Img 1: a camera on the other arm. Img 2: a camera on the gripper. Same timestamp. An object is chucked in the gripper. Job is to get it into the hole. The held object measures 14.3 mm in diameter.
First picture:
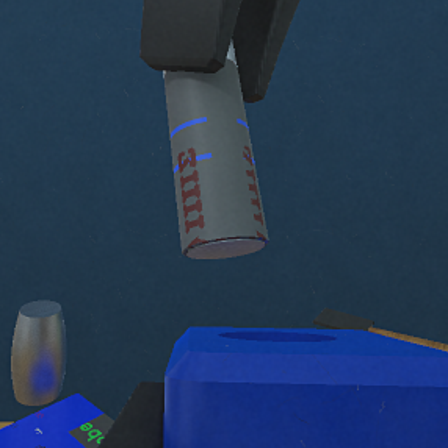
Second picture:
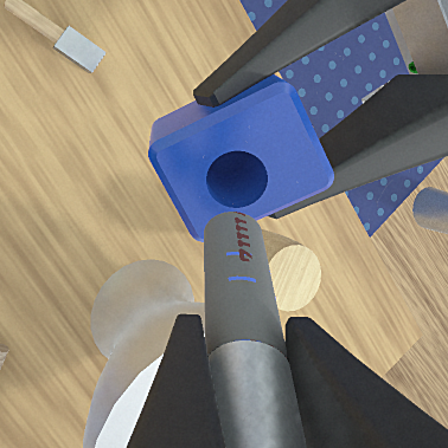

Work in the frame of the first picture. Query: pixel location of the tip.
(225, 250)
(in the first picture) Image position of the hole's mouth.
(276, 336)
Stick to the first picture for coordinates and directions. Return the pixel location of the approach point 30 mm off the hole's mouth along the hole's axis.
(267, 134)
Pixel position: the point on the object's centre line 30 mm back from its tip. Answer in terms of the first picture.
(202, 90)
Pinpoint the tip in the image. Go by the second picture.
(232, 234)
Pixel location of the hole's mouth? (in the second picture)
(236, 179)
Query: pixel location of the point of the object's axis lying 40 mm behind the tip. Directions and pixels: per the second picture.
(252, 410)
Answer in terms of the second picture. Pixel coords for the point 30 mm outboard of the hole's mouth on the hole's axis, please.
(262, 242)
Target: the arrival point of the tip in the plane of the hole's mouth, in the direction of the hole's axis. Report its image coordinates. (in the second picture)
(225, 210)
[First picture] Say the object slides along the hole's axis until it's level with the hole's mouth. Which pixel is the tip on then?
(226, 331)
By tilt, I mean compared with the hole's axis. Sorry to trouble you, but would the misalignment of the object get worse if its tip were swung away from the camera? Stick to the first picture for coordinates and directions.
No
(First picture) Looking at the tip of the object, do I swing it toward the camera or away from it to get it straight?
Away
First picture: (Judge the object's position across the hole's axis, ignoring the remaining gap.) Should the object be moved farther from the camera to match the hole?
No
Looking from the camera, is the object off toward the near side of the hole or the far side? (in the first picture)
Far side
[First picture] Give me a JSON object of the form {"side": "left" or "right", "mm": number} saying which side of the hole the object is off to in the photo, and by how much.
{"side": "left", "mm": 7.4}
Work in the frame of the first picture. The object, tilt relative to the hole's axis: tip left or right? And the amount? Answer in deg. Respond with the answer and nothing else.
Right, 8 degrees
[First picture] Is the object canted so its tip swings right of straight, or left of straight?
Right
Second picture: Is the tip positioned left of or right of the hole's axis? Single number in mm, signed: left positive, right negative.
5.6
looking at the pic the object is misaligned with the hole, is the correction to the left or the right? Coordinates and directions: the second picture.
to the right
